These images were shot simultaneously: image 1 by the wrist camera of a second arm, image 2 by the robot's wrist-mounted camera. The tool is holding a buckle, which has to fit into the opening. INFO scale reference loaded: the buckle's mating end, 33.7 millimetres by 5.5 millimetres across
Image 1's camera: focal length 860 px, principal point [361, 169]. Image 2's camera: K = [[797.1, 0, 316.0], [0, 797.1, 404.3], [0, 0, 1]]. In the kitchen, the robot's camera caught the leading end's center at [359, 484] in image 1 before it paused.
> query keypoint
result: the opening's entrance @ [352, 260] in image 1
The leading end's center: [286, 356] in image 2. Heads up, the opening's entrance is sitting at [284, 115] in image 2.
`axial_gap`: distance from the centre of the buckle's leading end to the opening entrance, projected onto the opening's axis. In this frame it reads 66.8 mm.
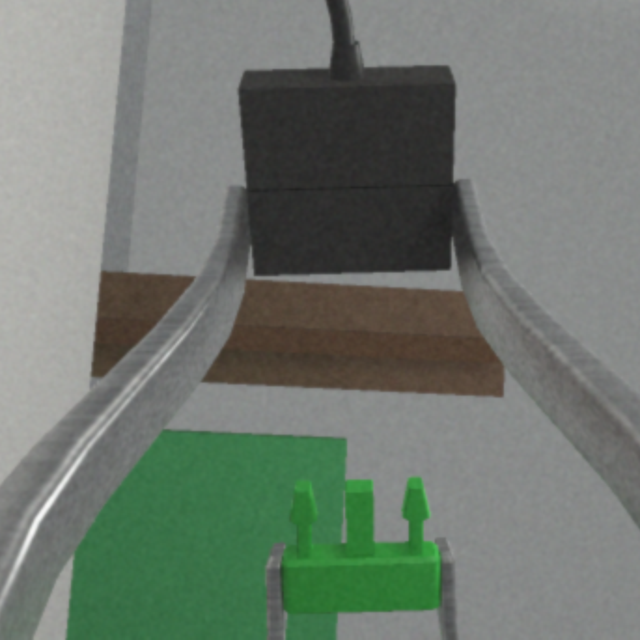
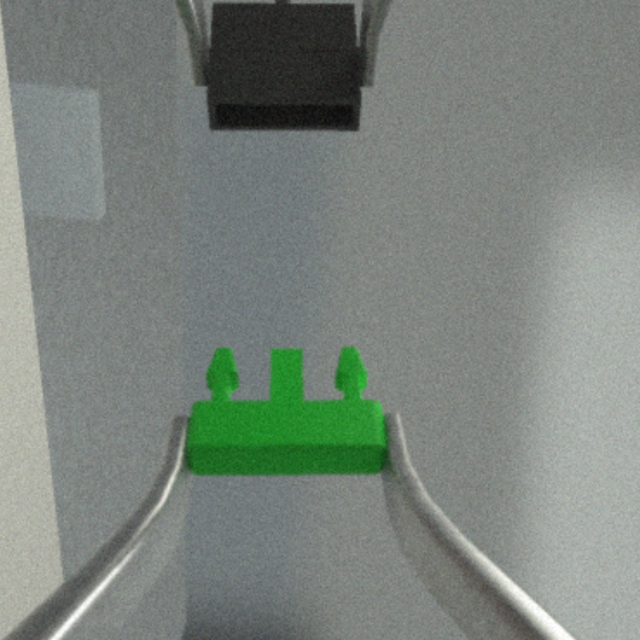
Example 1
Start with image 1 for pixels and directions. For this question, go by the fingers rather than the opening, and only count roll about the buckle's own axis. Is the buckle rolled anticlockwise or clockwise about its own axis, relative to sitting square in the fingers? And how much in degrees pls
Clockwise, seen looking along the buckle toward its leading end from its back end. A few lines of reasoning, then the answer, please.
Across its leading end, its midline runs from [295, 486] to [422, 482]
Square in the fingers, that would run from [295, 486] to [422, 482]
So it's rolled about 0°
Final answer: 0°

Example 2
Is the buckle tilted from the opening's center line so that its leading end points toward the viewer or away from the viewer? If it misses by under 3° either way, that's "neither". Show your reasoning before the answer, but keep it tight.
Leading end at [359, 484]
30 mm back along its center line: [361, 599]
If it were straight, that would be at [361, 573]
The difference has a component of 29.5 px toward the viewer
At about 3.46 px/mm, that's 29.5 / 3.46 = 8.5 mm
Its back end leans asin(8.5 / 30) = 16° that way, so its leading end points away from the viewer
Final answer: away

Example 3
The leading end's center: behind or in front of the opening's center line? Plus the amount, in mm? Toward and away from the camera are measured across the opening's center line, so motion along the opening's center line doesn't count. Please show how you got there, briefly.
Image 1: leading end at [359, 484], opening at [352, 260]
Image 2: leading end at [286, 356], opening at [284, 115]
Let g be the gap along the axis, d the offset away from image 1's camera, and s the offset to the right in image 1
s ≈ 0.1 mm
In image 1 it looks 53.2 mm out along the axis: 0.86 g - 0.51 d = 53.2
In image 2 it looks 49.3 mm out along the axis: 0.65 g + 0.76 d = 49.3
Solving: g = 66.6 mm, d = 7.9 mm
Final answer: 7.9 mm behind
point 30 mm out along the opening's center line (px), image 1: [355, 382]
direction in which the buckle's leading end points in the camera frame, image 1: [-0.02, -0.99, -0.15]
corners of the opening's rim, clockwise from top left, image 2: [213, 104], [355, 104], [353, 126], [215, 125]
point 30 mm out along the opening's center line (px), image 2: [285, 204]
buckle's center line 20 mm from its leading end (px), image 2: [286, 422]
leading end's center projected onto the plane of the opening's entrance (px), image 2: [285, 140]
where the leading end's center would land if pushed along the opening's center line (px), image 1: [352, 240]

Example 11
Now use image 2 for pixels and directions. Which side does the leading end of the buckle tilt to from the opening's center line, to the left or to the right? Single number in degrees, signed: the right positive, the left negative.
0

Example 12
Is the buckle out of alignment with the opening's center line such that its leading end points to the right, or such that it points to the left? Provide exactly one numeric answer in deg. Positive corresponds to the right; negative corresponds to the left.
0
